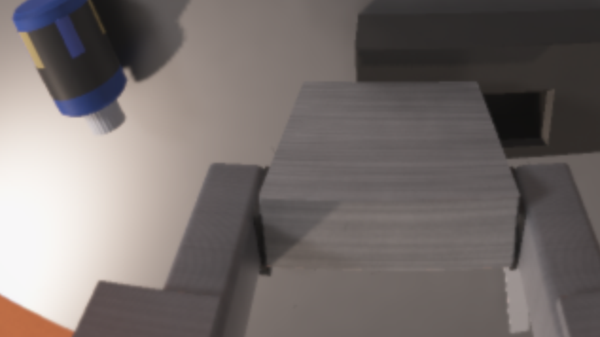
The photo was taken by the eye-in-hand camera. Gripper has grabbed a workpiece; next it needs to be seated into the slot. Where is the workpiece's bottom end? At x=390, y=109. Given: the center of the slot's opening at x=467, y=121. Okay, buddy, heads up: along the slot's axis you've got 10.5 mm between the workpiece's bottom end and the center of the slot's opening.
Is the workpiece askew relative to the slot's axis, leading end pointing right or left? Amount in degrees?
left, 1°
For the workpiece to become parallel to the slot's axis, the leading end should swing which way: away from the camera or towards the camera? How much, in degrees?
towards, 11°
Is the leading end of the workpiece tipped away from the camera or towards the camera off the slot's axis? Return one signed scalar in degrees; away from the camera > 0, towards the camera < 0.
11
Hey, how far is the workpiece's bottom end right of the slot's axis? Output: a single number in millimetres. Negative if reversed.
-24
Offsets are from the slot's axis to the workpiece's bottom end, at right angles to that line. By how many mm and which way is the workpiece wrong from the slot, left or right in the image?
24 mm left
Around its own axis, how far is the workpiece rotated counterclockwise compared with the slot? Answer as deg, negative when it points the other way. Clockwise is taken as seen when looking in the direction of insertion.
-1
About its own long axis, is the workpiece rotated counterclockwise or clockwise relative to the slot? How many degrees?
clockwise, 1°
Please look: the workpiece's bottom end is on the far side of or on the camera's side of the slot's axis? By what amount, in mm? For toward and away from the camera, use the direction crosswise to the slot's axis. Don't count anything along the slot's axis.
camera's side, 15 mm
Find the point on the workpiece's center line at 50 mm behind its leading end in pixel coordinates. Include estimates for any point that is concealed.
x=389, y=188
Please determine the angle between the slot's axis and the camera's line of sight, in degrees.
35°
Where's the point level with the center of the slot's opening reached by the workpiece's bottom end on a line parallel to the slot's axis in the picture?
x=390, y=92
